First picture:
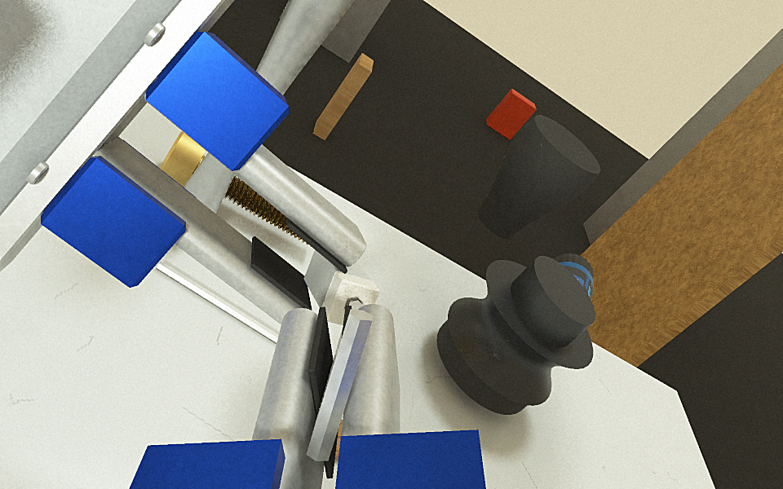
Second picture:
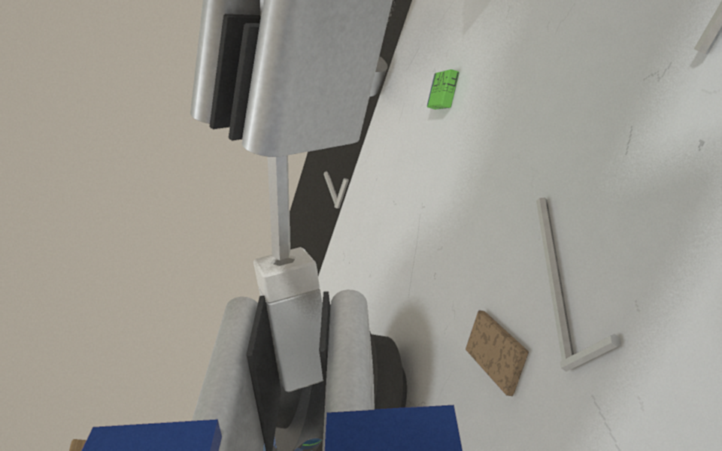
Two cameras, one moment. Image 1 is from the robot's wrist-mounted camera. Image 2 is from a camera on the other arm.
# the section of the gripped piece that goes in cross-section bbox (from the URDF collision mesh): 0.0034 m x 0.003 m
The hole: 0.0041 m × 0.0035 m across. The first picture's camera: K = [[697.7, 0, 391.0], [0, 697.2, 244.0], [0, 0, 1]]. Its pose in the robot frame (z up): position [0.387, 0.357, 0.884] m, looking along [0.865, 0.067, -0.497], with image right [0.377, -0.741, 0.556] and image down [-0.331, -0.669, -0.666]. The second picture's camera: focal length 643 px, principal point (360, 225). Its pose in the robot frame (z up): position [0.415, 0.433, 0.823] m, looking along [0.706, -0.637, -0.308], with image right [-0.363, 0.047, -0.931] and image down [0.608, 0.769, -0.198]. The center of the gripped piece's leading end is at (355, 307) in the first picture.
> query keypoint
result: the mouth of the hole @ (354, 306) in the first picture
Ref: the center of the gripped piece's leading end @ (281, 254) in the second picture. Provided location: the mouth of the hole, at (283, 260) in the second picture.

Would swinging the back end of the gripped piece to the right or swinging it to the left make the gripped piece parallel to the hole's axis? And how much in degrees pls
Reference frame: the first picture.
Right, 20 degrees
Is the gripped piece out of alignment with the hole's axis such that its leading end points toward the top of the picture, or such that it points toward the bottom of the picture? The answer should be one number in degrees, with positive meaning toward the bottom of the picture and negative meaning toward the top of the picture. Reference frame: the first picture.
5
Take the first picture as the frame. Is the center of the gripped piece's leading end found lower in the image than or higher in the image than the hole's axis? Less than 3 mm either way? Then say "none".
none
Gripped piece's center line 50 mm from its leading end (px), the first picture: (324, 429)
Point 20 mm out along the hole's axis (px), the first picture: (383, 349)
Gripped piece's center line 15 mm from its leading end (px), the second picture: (278, 185)
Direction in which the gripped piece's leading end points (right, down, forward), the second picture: [-0.05, 0.78, 0.62]
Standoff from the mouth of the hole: 1.1 mm
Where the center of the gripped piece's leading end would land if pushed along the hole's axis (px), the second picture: (282, 260)
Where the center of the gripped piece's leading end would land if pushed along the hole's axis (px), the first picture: (354, 305)
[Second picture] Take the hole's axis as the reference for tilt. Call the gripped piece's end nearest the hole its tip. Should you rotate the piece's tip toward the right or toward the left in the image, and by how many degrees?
Toward the right, 6°
